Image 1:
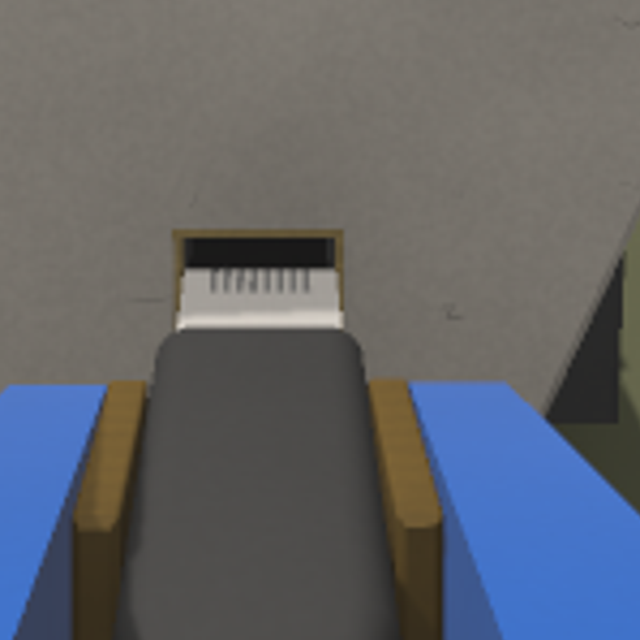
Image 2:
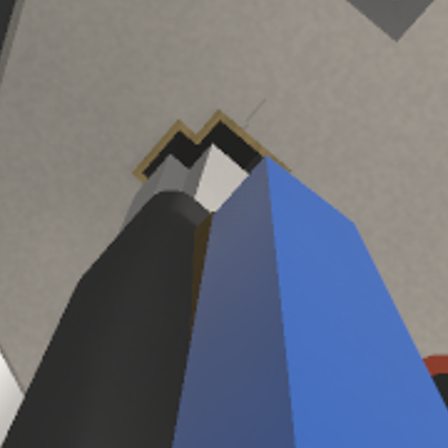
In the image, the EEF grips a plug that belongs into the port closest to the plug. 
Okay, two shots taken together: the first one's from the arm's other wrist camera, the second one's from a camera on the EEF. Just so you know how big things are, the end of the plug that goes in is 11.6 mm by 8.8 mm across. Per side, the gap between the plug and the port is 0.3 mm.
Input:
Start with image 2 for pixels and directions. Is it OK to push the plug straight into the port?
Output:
Yes. It's lined up and straight, so slide it straight in.
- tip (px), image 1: (260, 308)
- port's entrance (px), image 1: (258, 280)
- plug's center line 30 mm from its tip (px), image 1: (258, 550)
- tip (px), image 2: (200, 213)
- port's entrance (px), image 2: (208, 192)
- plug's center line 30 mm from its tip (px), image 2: (146, 388)
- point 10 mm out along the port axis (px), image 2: (194, 237)
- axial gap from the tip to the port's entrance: 0.5 cm
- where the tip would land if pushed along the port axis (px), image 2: (206, 192)
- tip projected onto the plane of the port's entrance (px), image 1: (260, 281)
